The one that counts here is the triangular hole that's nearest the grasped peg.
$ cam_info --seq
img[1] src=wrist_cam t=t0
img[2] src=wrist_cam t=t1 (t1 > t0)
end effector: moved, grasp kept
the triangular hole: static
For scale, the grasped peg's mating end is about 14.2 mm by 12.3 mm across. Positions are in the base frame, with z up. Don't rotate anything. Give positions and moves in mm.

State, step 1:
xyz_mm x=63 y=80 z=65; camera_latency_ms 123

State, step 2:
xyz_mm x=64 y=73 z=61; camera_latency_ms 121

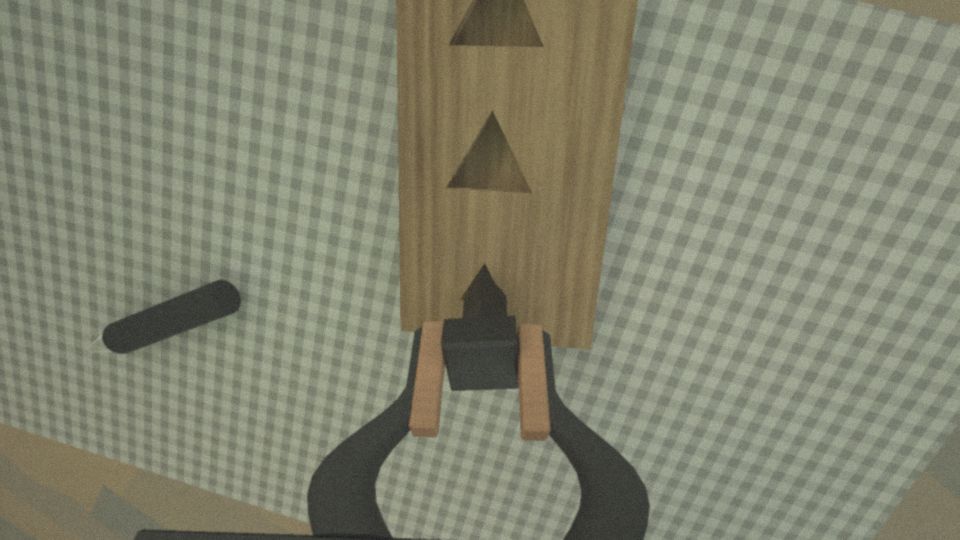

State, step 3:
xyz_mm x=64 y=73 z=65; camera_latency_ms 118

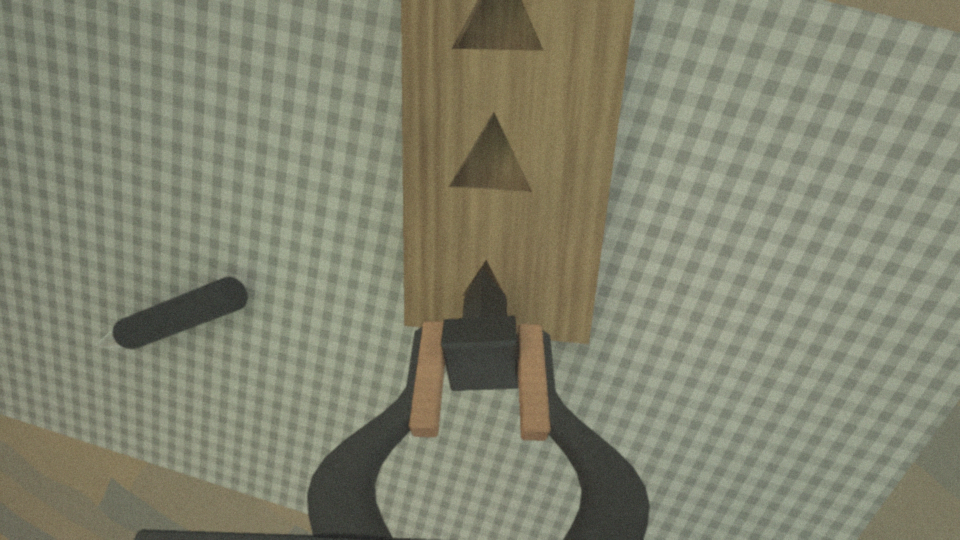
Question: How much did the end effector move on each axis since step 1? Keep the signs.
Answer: x=1 y=-7 z=0
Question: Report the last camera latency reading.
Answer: 118 ms
